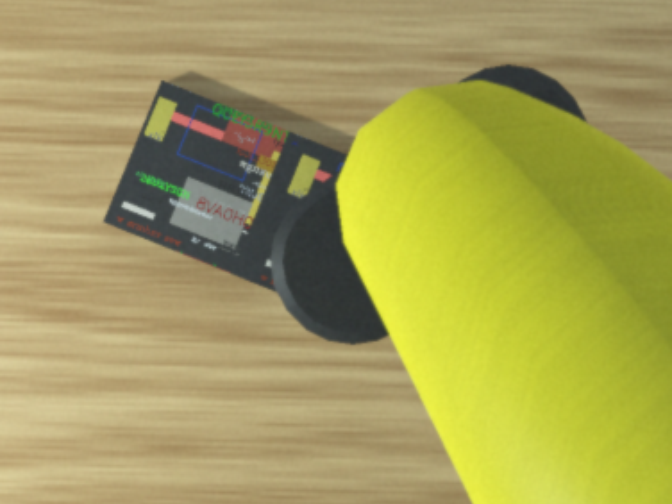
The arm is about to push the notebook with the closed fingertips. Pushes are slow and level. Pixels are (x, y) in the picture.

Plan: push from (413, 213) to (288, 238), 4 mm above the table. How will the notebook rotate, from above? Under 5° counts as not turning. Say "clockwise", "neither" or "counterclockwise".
clockwise
